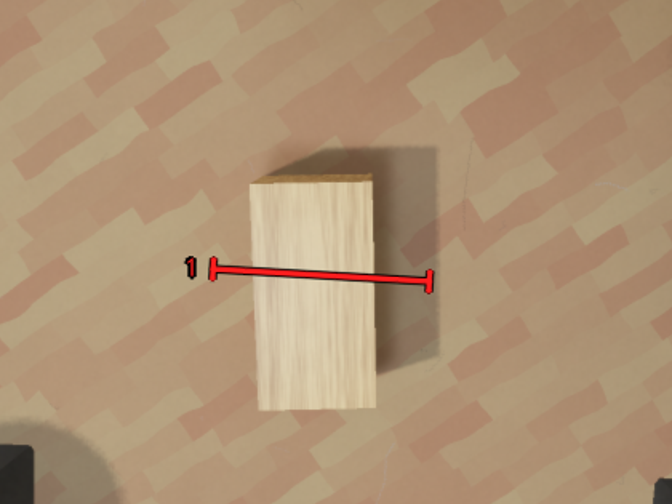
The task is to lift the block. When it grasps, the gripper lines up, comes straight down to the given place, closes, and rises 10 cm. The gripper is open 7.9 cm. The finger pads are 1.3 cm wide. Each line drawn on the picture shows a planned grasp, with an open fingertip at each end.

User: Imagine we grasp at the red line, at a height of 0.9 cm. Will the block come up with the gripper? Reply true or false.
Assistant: true
